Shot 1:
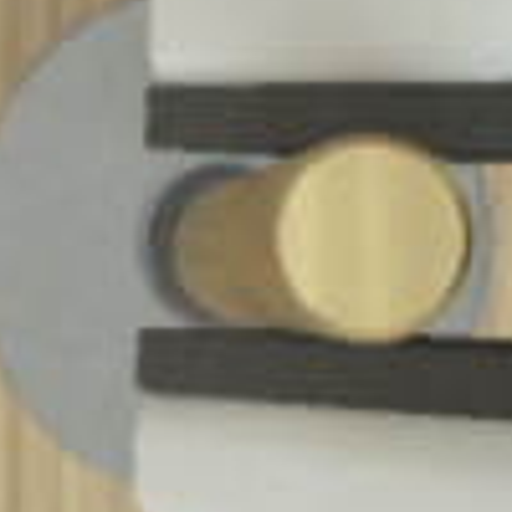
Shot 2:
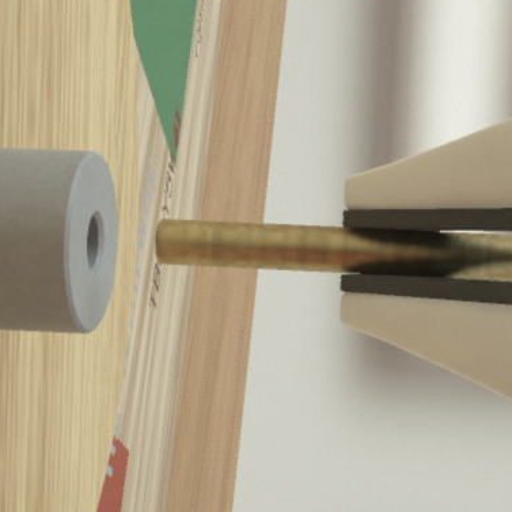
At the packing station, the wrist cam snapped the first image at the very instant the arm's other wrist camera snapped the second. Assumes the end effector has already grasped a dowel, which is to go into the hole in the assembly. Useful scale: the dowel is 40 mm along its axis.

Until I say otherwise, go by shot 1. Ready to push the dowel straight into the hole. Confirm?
Yes. It's lined up and straight, so slide it straight in.
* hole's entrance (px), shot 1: (227, 240)
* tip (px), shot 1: (242, 250)
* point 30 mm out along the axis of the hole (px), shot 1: (311, 236)
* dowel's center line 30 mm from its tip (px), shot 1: (328, 242)
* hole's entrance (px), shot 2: (95, 242)
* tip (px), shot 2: (159, 241)
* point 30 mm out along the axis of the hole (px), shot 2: (373, 253)
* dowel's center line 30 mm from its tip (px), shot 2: (439, 254)
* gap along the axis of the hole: 7.0 mm
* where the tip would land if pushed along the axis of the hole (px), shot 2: (96, 238)
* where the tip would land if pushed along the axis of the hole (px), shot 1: (226, 250)

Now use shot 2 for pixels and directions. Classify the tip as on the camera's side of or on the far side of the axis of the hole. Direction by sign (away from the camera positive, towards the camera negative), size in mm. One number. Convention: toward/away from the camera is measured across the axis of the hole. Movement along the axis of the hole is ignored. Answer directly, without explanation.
0.0
